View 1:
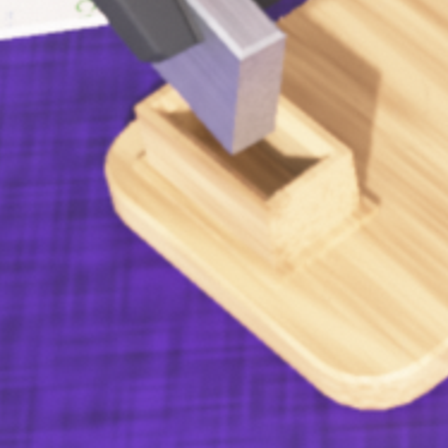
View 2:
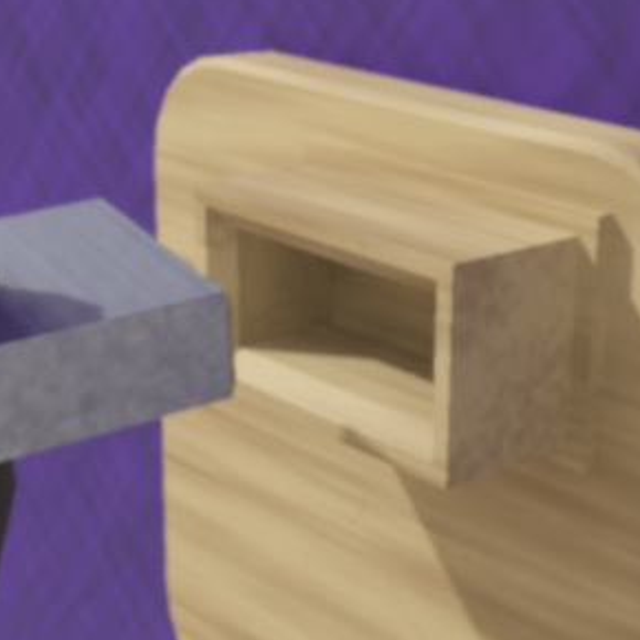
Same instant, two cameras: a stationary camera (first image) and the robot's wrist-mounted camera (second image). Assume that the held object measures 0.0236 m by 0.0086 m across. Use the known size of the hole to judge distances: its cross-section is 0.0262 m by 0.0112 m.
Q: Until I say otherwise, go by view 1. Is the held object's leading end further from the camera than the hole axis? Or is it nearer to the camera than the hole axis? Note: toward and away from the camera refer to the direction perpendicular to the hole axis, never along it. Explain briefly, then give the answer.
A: View 1: leading end at (209,96), hole at (241,128)
View 2: leading end at (172,290), hole at (312,327)
Let g be the gap along the axis, d the offset away from view 1's camera, and s the offset to the right in view 1
s ≈ -4.0 mm
In view 1 it looks 6.0 mm out along the axis: 0.68 g + 0.73 d = 6.0
In view 2 it looks 9.9 mm out along the axis: 0.8 g - 0.36 d + 0.48 s = 9.9
Solving: g = 13.0 mm, d = -3.9 mm
So: Nearer
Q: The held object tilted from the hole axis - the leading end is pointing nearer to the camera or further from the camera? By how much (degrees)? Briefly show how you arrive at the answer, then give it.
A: Leading end at (209,96)
20 mm back along its center line: (215,17)
If it were straight, that would be at (190,9)
The difference has a component of 11.0 px nearer to the camera
At about 4.61 px/mm, that's 11.0 / 4.61 = 2.4 mm
Its tail end leans asin(2.4 / 20) = 7° that way, so its leading end points further from the camera
So: Further, 7°
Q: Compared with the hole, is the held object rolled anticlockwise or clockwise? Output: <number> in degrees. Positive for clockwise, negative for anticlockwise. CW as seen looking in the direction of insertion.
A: +4
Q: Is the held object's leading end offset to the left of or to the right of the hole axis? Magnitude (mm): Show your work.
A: Leading end at (209,96), hole at (241,128)
Gap along the axis ≈ 13.1 mm
Pushed straight in, it lands at (221,150)
Its miss has a component of 24.5 px to the left
Scale that way ≈ 6.15 px/mm
Offset = 24.5 / 6.15 = 4.0 mm
So: Left, 4.0 mm
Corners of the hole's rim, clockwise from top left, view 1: (165,106), (217,69), (319,151), (266,189)
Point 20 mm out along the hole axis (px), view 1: (224,45)
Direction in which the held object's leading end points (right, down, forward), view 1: [-0.13, 0.56, 0.82]
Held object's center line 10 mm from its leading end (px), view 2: (49,319)
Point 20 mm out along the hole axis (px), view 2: (107,377)
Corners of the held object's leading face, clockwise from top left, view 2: (114,208), (230,295), (236,381), (122,286)
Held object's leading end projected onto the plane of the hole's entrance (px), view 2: (303,262)
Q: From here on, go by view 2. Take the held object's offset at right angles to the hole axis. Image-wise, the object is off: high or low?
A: High
